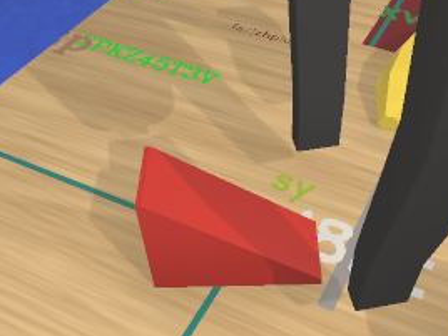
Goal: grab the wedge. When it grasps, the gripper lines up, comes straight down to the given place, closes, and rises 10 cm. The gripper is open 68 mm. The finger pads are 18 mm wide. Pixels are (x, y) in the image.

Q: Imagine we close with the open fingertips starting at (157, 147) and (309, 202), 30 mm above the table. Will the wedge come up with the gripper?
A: No
